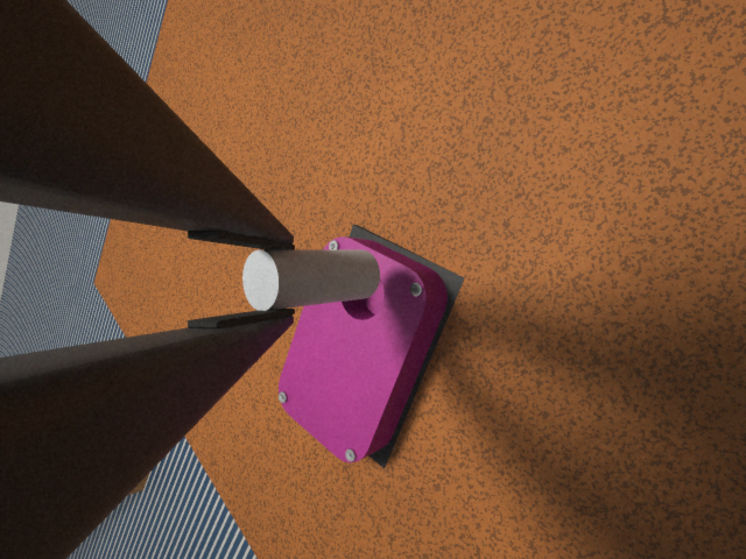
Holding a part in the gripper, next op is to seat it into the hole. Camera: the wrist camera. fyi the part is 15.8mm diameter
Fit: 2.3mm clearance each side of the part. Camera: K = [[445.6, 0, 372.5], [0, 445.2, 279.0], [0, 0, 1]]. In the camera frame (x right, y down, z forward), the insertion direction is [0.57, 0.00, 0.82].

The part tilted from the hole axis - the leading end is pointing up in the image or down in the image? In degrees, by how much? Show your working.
Leading end at (361, 274)
30 mm back along its center line: (286, 278)
If it were straight, that would be at (294, 273)
The difference has a component of 5.4 px down in the image
At about 3.71 px/mm, that's 5.4 / 3.71 = 1.5 mm
Its back end leans asin(1.5 / 30) = 3° that way, so its leading end points up in the image
Answer: 3° up
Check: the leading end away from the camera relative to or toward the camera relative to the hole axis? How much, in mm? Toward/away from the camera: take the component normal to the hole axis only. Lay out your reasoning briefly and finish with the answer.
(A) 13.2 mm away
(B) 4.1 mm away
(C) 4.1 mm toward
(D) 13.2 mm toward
Leading end at (361, 274), hole at (361, 292)
Gap along the axis ≈ 17.6 mm
Pushed straight in, it lands at (391, 274)
Its miss has a component of 30.0 px toward the camera
Scale that way ≈ 2.27 px/mm
Offset = 30.0 / 2.27 = 13.2 mm
Answer: D
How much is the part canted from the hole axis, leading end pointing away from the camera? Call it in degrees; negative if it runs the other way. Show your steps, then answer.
Leading end at (361, 274)
30 mm back along its center line: (286, 278)
If it were straight, that would be at (294, 273)
The difference has a component of 8.4 px away from the camera
At about 2.65 px/mm, that's 8.4 / 2.65 = 3.2 mm
Its back end leans asin(3.2 / 30) = 6° that way, so its leading end points toward the camera
Answer: -6
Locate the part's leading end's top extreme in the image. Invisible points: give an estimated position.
(360, 250)
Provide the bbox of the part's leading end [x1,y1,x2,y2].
[344, 249, 380, 298]
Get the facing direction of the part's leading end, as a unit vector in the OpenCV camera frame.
[0.66, -0.05, 0.75]
